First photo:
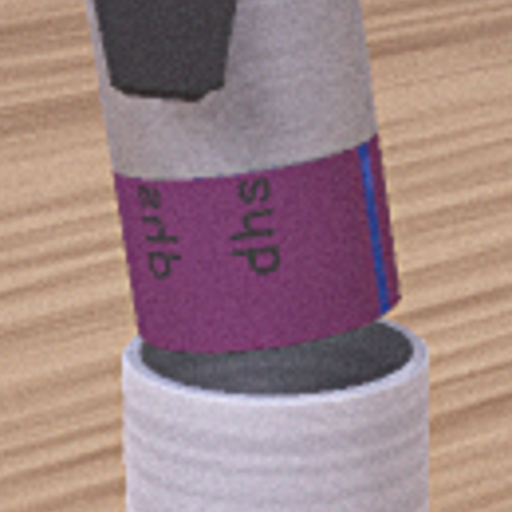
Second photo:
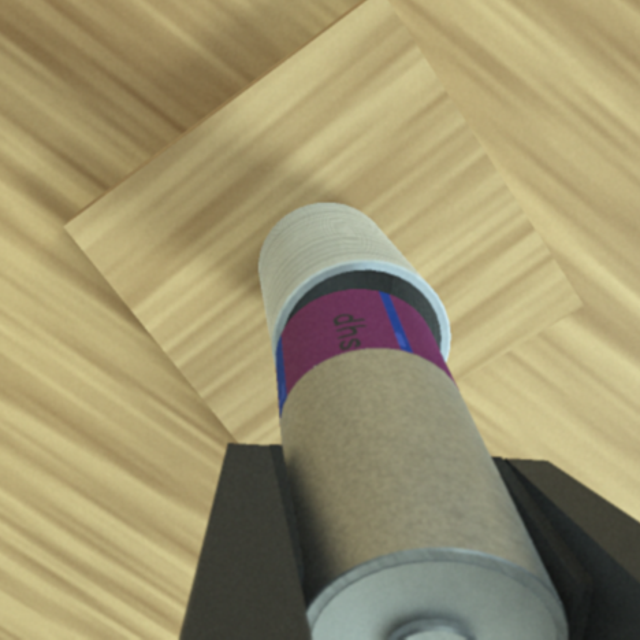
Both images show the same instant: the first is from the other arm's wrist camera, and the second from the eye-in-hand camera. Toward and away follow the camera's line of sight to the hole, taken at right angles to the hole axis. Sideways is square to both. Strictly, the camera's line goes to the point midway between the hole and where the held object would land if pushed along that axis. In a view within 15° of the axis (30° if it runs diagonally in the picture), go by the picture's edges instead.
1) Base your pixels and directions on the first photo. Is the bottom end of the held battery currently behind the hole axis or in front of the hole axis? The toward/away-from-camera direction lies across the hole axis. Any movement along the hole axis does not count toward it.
Behind
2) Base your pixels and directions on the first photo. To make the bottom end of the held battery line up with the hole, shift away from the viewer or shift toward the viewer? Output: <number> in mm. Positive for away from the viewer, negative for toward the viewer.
-2
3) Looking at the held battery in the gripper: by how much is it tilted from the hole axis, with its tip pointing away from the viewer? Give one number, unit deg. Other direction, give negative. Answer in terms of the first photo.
-4
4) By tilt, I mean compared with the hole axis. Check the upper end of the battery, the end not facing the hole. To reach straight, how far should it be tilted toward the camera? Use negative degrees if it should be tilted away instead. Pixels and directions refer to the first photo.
4°
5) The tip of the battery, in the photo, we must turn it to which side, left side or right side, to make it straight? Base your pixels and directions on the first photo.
left
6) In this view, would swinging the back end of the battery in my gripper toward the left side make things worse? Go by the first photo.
Yes
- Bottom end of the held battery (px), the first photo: (269, 316)
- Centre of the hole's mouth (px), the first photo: (276, 349)
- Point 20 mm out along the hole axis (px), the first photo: (274, 150)
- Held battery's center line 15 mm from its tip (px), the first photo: (248, 168)
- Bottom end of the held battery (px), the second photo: (353, 357)
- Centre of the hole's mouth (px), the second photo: (361, 344)
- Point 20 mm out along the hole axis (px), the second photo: (389, 405)
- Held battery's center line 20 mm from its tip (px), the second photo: (375, 439)
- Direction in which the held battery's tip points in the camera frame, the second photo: [0.07, -0.39, 0.92]
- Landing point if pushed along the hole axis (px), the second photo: (350, 350)
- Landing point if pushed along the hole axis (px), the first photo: (270, 343)
